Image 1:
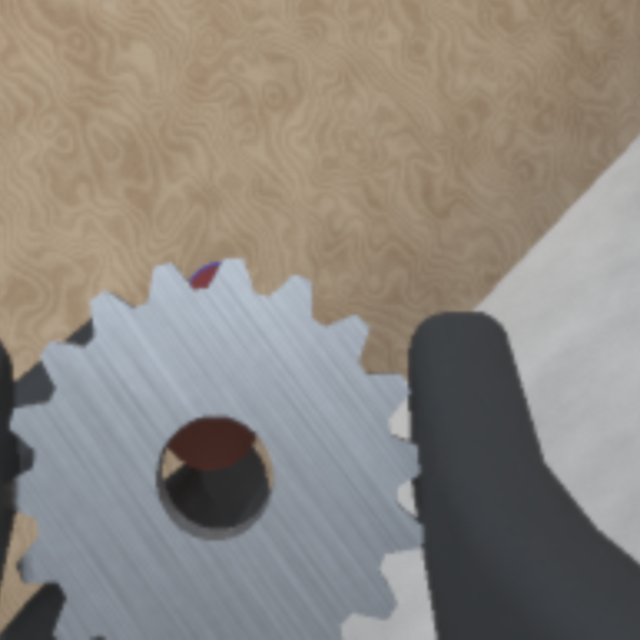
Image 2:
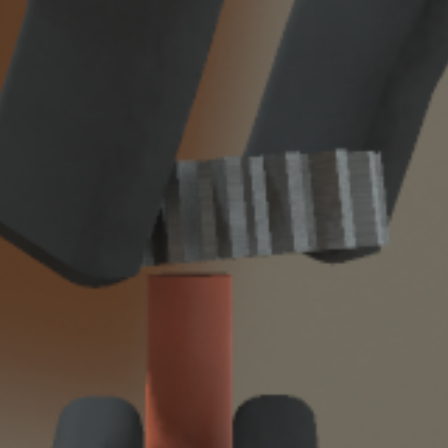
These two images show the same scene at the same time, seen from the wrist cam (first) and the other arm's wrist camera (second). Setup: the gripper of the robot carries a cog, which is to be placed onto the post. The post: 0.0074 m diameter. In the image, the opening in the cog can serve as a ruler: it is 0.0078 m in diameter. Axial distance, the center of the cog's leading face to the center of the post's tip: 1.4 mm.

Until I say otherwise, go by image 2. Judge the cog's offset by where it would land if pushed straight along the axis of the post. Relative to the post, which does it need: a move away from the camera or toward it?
away

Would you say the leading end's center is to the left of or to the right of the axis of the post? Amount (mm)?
3.0 mm right

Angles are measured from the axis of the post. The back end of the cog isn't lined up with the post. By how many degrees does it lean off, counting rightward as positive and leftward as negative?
-5°

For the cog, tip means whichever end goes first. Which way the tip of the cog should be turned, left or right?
It should be turned to the left.

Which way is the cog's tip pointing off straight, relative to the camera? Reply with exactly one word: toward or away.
toward

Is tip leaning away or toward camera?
toward

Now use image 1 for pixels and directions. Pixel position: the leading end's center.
(218, 469)

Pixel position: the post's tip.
(209, 416)

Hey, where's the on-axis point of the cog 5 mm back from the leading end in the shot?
(216, 474)

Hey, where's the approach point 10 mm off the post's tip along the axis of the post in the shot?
(207, 435)

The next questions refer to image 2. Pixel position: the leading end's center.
(224, 259)

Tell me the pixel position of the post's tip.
(189, 274)

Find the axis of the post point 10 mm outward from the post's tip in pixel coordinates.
(189, 158)

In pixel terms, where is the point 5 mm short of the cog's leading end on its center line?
(219, 200)

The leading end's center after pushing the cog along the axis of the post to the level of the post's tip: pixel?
(224, 275)

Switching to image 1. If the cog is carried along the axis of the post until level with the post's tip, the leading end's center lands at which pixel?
(218, 466)

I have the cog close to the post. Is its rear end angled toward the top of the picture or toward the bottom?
Top

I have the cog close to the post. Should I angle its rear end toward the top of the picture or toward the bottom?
Bottom
